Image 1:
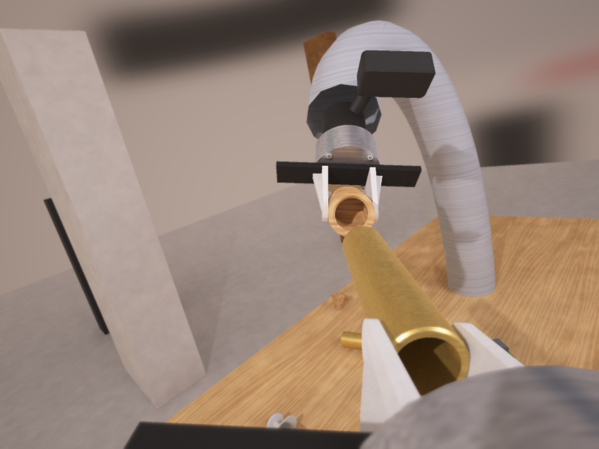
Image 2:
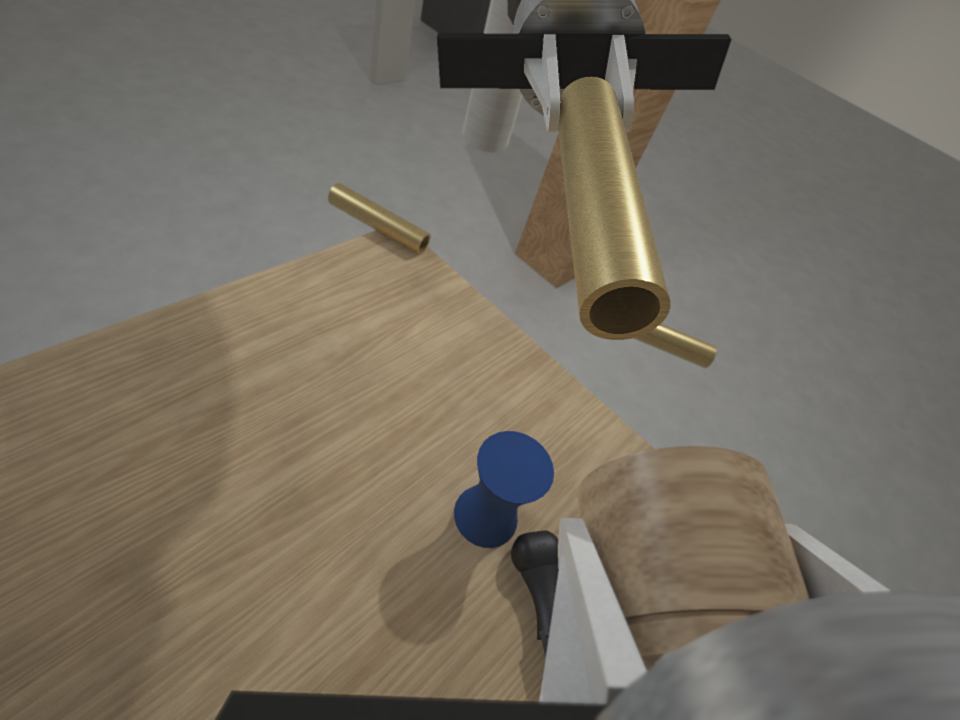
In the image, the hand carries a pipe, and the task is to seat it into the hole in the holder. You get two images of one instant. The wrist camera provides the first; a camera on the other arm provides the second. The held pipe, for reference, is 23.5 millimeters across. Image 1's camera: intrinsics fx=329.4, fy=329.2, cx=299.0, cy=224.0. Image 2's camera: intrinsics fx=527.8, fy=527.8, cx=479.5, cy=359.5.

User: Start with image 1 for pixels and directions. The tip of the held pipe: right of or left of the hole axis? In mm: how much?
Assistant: 0 mm
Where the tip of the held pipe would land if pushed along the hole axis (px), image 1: (351, 223)
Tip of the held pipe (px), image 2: (624, 311)
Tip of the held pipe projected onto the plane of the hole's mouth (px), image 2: (660, 504)
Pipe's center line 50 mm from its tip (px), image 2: (603, 198)
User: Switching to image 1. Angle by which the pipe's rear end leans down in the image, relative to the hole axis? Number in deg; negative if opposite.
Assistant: 0
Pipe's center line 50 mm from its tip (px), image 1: (380, 279)
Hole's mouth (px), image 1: (351, 214)
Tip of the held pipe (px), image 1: (362, 245)
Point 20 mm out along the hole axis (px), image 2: (651, 402)
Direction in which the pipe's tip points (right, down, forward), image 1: [0.03, -0.24, 0.97]
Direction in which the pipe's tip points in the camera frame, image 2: [-0.03, 0.79, -0.61]
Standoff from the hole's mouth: 53 mm
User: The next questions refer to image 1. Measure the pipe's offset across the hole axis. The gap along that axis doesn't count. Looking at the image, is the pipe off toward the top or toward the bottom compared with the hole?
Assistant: It's off toward the bottom of the image.
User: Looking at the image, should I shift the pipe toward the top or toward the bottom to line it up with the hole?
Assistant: Shift it toward the top of the image.
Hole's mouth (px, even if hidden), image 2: (669, 490)
